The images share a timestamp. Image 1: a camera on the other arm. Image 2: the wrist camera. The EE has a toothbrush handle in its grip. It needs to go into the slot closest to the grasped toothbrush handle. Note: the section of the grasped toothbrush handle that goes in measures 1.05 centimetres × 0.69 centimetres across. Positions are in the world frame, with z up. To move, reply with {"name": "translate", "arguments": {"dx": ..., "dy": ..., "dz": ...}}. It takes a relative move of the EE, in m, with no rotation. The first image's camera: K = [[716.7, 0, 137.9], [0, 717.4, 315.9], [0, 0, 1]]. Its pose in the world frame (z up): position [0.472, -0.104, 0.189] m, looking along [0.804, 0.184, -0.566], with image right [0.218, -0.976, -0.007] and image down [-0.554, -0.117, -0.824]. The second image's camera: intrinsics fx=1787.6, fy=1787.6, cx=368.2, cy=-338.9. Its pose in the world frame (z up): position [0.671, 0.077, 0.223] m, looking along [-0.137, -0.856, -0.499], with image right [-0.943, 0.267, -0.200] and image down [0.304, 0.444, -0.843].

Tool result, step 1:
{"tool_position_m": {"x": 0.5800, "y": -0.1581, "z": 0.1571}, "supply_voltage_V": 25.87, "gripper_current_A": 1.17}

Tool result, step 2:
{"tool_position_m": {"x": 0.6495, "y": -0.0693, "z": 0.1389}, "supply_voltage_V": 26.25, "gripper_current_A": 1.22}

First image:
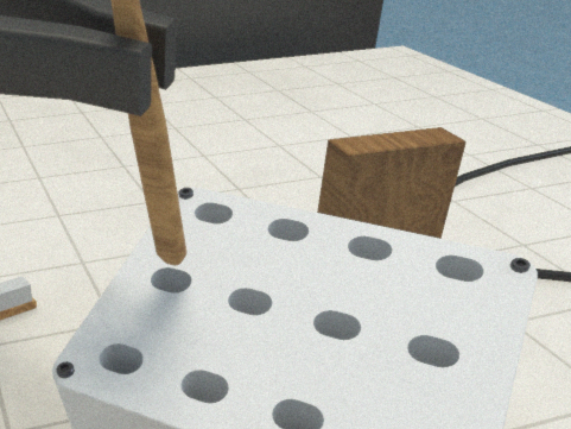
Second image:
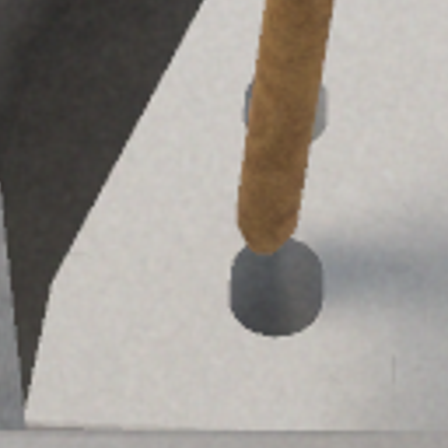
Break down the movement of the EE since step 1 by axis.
{"x": 0.0695, "y": 0.0888, "z": -0.0182}
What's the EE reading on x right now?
0.6495 m
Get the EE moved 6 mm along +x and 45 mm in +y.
{"name": "translate", "arguments": {"dx": 0.0060, "dy": 0.0450, "dz": 0.0000}}
